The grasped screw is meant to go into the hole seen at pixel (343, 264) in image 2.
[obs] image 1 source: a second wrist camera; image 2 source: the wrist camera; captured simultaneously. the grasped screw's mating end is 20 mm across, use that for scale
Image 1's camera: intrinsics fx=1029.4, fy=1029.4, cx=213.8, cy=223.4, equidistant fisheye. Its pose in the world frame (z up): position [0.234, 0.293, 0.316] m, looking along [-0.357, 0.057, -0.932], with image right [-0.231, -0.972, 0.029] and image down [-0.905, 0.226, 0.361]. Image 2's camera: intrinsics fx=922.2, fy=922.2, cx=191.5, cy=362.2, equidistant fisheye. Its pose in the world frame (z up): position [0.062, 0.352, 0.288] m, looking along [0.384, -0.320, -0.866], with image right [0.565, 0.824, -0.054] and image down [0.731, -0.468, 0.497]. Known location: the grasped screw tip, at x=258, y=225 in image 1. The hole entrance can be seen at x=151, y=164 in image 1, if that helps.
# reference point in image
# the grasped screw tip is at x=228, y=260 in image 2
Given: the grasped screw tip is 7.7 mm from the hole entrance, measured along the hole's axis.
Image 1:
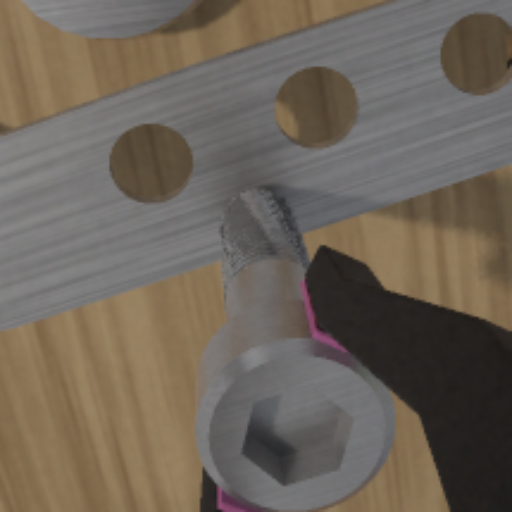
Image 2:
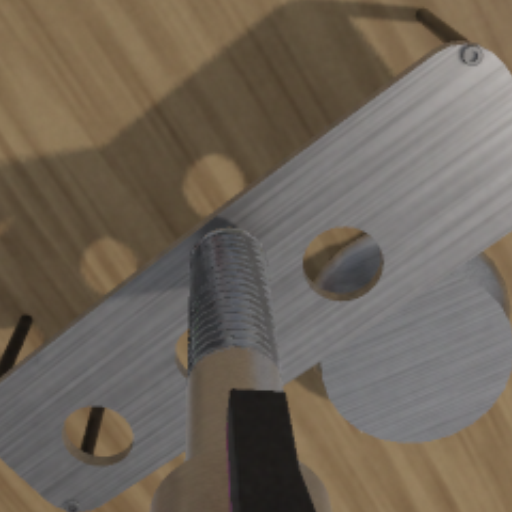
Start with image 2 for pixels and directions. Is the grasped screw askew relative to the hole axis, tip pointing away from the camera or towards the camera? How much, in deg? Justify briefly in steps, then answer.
If it were straight, the grasped screw would be seen about 23° from end-on
It's seen about 28° from end-on
Its back end leans 28 - 23 = 5° away from the camera, so its tip points towards the camera
Answer: towards, 5 degrees
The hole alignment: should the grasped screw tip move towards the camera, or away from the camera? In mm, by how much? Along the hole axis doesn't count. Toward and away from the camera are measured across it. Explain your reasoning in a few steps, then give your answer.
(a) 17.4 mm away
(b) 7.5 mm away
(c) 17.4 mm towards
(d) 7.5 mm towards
Image 2: tip at x=228, y=260, hole at x=343, y=264
Image 1: tip at x=258, y=225, hole at x=151, y=164
Let g be the gap along the axis, d the offset away from image 2's camera, and s the offset to the right in image 2
s ≈ -29.5 mm
In image 2 it looks -7.5 mm out along the axis: 0.41 g + 0.9 d + 0.13 s = -7.5
In image 1 it looks 12.9 mm out along the axis: 0.31 g - 0.94 d - 0.12 s = 12.9
Solving: g = 7.5 mm, d = -7.5 mm
Answer: b
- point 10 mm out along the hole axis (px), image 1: x=150, y=176
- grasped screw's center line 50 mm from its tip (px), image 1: x=271, y=294
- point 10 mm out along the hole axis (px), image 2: x=346, y=280
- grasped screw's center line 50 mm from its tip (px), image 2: x=234, y=372
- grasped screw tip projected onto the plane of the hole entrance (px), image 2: x=229, y=249
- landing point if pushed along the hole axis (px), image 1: x=256, y=214
